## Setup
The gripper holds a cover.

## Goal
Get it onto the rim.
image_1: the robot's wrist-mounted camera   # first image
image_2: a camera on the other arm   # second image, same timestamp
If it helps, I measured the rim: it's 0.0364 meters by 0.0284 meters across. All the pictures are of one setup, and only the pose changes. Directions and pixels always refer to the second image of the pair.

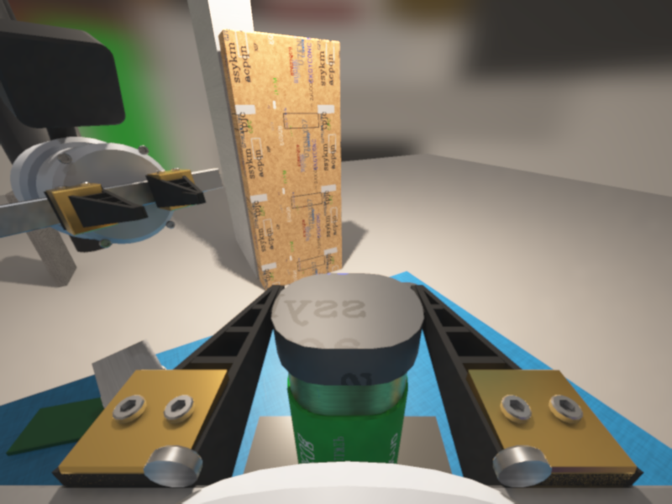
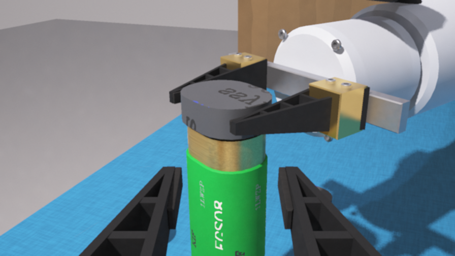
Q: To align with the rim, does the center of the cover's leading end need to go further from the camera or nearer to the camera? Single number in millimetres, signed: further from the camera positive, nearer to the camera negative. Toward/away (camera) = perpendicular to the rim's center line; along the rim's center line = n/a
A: 0
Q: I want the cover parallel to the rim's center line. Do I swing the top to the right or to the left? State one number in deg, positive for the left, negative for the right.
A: 0.0
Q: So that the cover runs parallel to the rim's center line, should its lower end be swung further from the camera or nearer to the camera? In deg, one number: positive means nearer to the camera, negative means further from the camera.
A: 0.0

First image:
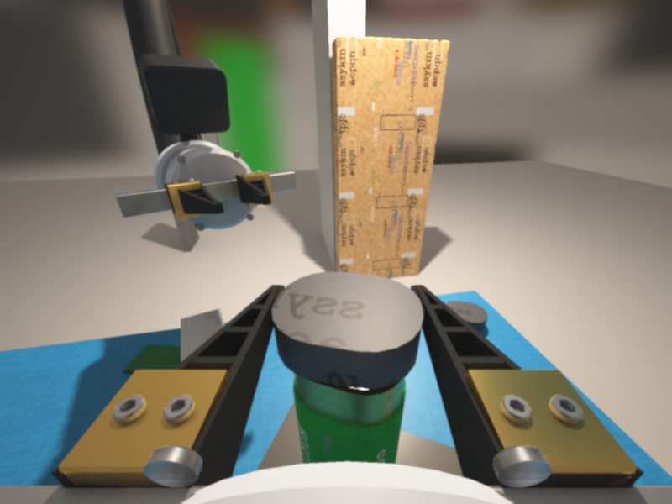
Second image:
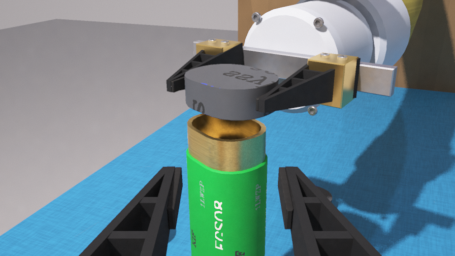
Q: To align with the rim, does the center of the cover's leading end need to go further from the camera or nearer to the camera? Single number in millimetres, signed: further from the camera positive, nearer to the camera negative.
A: -2
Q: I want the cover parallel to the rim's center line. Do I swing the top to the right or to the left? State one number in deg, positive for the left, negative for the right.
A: 0.0
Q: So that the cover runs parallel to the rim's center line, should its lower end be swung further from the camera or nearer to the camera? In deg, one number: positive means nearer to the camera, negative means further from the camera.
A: 0.0

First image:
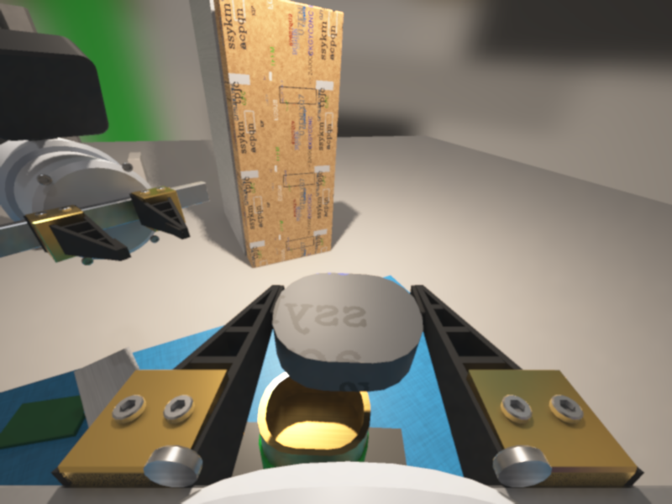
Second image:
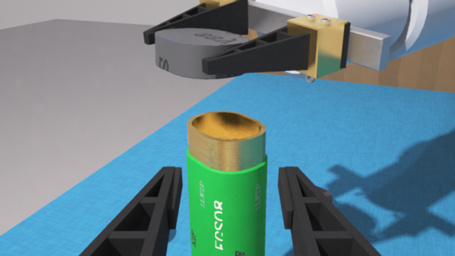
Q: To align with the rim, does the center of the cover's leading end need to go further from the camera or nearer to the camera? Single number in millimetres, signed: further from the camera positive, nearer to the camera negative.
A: -3
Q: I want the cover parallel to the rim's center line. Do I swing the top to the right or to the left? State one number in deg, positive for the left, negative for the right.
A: 2.8
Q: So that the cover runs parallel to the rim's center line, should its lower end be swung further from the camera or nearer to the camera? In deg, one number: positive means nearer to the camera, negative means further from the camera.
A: -0.9

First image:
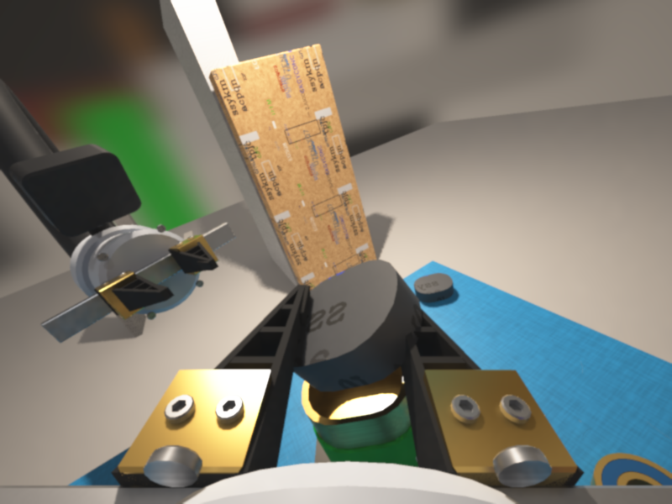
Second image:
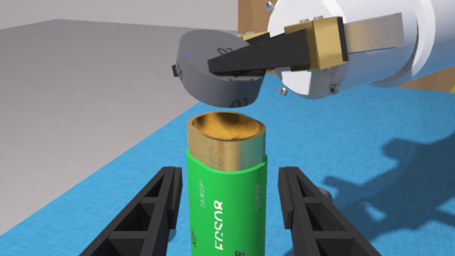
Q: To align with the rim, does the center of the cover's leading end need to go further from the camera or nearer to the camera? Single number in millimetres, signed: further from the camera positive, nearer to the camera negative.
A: -6
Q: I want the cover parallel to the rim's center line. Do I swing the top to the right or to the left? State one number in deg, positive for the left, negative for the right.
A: 13.3
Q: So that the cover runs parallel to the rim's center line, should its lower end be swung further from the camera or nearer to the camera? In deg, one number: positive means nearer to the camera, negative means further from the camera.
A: 16.2
